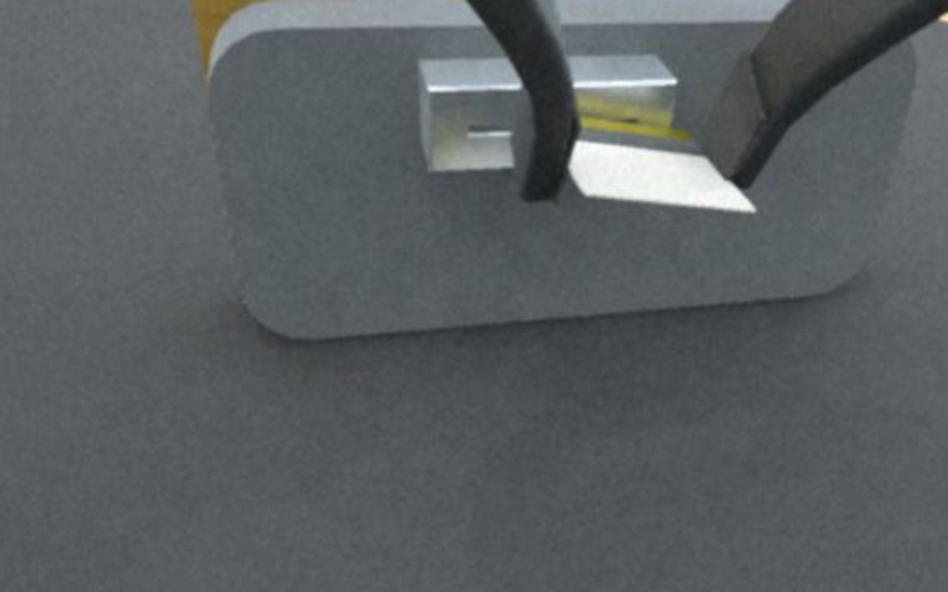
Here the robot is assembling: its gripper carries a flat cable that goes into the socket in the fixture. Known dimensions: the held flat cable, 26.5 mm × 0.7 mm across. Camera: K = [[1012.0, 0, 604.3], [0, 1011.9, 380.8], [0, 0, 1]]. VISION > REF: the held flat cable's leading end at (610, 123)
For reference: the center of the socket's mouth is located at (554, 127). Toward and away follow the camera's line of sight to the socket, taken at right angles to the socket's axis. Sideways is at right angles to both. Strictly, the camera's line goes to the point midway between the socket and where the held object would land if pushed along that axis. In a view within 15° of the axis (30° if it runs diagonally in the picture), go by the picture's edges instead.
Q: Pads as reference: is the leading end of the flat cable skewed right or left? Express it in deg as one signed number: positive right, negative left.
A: -3
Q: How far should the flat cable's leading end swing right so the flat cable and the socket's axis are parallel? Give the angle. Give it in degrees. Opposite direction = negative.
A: 3
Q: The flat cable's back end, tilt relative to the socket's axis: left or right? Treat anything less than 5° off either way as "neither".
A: neither
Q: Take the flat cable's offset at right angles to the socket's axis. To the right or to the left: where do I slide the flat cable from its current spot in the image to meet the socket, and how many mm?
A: To the left, 8 mm
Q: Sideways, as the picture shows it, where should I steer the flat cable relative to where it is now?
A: Further left
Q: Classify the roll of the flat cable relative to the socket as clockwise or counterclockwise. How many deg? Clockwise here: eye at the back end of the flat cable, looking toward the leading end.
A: Clockwise, 11°
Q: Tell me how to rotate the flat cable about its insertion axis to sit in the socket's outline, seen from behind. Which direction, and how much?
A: Counterclockwise, 11 degrees
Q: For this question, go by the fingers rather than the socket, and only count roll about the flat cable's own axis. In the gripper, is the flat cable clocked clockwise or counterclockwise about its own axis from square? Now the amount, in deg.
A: Clockwise, 11°
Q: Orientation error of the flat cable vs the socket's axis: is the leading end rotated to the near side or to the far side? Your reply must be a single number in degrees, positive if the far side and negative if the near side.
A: -2
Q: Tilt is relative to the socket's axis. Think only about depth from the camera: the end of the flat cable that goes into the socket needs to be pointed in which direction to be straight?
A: Away from the camera
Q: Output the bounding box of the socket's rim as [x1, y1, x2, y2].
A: [469, 119, 636, 134]
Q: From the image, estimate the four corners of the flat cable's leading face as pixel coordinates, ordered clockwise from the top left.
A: (534, 110), (682, 130), (681, 134), (533, 115)
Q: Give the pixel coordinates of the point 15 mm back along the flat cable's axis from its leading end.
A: (642, 163)
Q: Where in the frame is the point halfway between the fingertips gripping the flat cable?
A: (630, 168)
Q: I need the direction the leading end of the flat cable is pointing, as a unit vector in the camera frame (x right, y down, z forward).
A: [-0.31, -0.59, 0.74]
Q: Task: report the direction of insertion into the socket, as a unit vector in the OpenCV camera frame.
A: [-0.26, -0.59, 0.76]
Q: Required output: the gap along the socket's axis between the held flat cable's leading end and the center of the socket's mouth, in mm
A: 2 mm
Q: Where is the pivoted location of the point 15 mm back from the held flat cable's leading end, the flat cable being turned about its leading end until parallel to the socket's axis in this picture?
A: (636, 163)
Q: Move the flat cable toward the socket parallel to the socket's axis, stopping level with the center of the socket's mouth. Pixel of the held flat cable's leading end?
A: (606, 118)
